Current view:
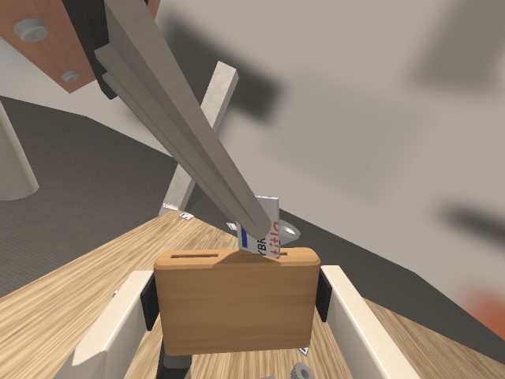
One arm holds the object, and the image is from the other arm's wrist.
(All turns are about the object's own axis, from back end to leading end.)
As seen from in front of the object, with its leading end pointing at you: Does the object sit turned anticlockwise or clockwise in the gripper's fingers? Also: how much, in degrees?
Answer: clockwise, 28 degrees

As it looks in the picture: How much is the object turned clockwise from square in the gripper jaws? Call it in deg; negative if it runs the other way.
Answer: -28

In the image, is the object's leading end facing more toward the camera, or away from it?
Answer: away
